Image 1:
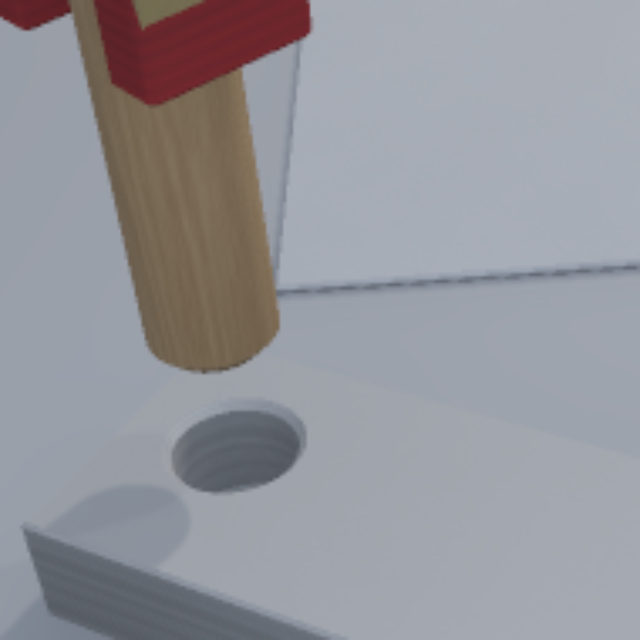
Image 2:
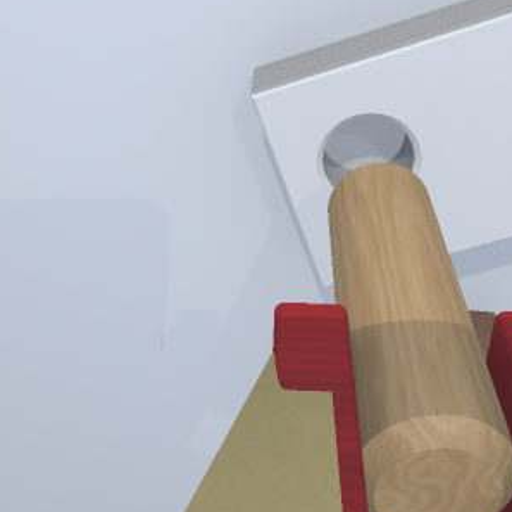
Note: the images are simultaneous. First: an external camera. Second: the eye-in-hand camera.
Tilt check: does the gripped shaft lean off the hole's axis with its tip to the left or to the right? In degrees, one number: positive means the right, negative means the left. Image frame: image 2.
0

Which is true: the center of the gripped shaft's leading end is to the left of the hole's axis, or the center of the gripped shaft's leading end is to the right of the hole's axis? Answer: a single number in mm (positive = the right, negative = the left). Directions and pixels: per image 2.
0
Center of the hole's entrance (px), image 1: (233, 444)
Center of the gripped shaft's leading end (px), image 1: (215, 342)
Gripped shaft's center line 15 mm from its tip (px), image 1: (194, 230)
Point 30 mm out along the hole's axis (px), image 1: (193, 233)
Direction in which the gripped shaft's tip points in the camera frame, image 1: [0.11, 0.70, 0.71]
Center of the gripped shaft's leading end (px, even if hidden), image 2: (377, 203)
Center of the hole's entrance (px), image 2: (368, 162)
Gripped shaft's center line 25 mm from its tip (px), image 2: (396, 295)
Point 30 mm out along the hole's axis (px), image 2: (387, 253)
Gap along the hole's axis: 15 mm
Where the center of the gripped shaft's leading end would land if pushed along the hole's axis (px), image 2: (369, 161)
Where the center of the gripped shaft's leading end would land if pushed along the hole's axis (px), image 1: (234, 443)
